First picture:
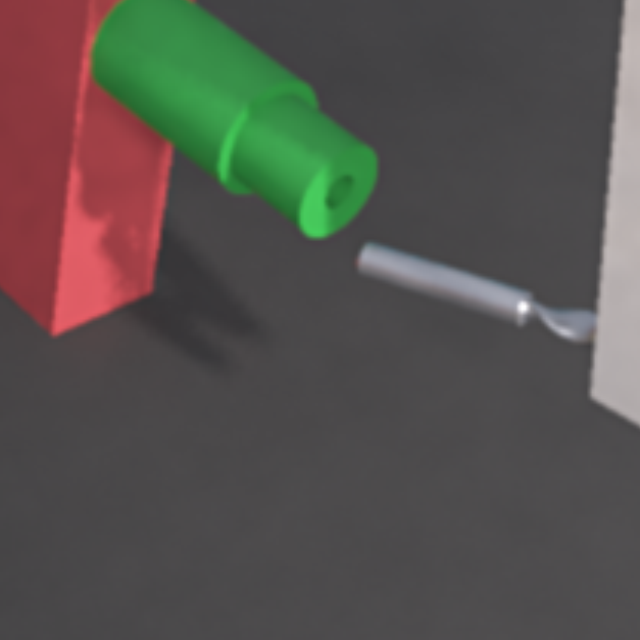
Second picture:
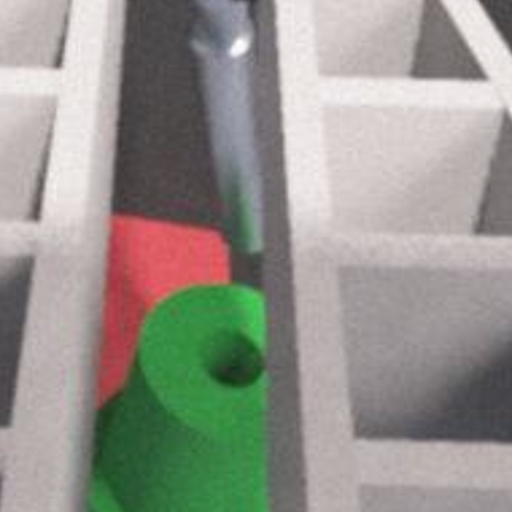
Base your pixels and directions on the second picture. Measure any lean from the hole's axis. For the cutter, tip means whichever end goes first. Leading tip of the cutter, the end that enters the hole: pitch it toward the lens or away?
Toward the lens
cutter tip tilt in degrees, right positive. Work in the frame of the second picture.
15.1
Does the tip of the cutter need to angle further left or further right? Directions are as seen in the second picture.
Further left
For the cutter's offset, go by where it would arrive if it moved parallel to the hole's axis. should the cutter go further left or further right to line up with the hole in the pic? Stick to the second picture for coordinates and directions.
further right
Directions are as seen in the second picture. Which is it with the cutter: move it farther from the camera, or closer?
Move it closer to the camera, 7.0 mm.
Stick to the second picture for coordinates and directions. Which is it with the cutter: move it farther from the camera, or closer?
Move it closer to the camera, 7.0 mm.
